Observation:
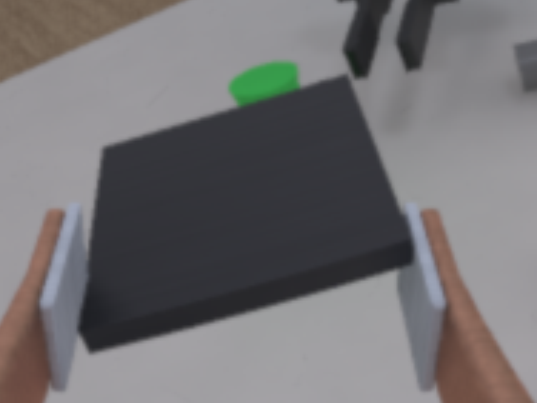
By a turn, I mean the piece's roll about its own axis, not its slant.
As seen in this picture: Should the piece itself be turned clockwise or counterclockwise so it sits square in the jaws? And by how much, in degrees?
17° clockwise
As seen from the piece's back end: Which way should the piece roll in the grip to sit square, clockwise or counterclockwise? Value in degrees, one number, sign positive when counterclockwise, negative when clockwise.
-17
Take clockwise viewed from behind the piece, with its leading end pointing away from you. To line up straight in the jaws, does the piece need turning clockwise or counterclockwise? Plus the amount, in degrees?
17° clockwise
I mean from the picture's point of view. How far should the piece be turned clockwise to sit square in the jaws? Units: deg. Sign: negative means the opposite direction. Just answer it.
17
